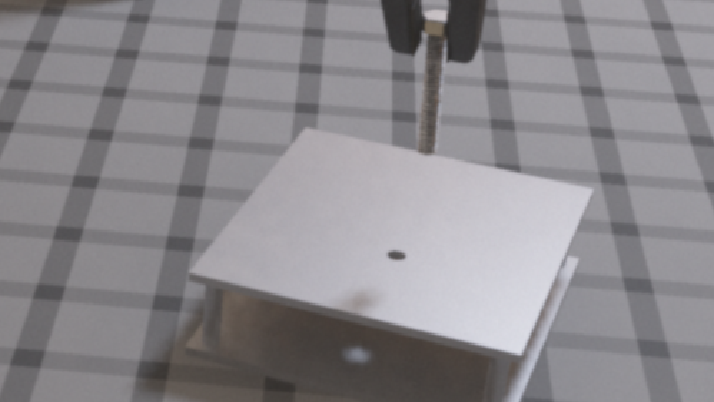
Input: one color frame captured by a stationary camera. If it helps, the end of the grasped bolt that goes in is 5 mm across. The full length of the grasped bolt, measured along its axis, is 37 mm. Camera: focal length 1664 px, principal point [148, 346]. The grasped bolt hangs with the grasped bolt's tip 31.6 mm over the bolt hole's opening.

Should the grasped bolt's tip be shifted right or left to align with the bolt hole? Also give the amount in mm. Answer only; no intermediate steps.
left, 4.2 mm

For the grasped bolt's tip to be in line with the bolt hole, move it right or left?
left

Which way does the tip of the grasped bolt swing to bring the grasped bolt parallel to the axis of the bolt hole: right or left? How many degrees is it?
left, 2.7°

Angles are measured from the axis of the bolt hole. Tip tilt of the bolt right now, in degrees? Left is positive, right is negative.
-2.7°

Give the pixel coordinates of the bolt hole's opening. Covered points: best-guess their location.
[396, 255]

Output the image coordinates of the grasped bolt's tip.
[426, 152]

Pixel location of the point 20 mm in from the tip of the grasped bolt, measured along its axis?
[433, 80]

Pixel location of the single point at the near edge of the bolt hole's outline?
[395, 260]

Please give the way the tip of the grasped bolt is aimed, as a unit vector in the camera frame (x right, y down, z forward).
[0.01, 0.85, 0.53]

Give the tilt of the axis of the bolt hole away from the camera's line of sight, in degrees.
60.2°

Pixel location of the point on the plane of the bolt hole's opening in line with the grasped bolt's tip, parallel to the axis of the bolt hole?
[412, 256]

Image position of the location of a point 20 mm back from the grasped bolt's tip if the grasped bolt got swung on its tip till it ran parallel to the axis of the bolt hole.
[436, 81]

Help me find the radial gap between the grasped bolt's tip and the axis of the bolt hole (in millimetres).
4.2 mm

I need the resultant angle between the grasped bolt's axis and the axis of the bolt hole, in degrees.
2.9°
